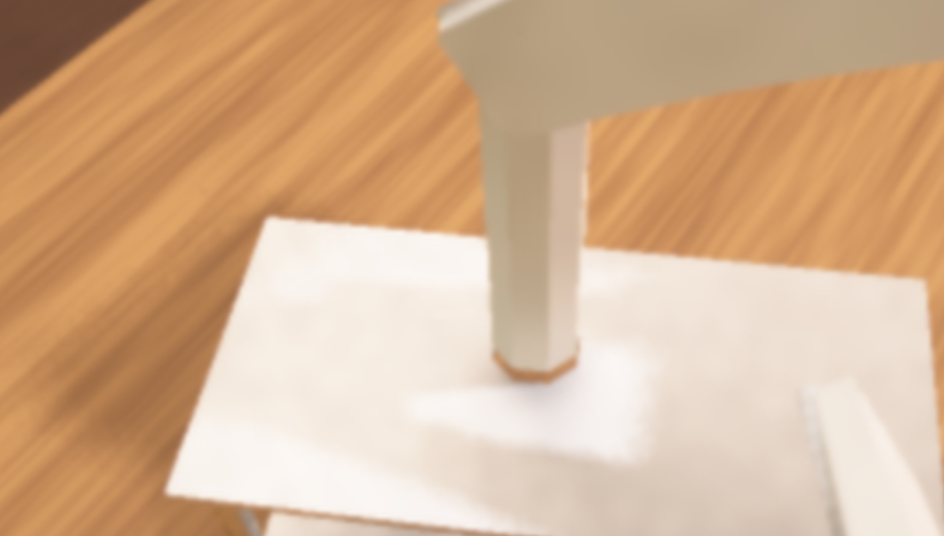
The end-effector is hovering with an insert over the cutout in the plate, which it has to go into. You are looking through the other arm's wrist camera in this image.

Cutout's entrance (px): [536, 348]
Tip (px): [536, 336]
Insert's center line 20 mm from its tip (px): [535, 247]
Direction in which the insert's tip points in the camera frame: [0.01, 0.56, 0.83]
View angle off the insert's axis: 39 degrees
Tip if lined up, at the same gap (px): [536, 336]
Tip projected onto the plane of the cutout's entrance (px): [536, 348]
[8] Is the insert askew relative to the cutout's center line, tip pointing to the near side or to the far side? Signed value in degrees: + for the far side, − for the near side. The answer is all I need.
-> 0
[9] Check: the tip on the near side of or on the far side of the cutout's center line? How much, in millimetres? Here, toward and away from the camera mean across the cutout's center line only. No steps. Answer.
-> 0.0 mm
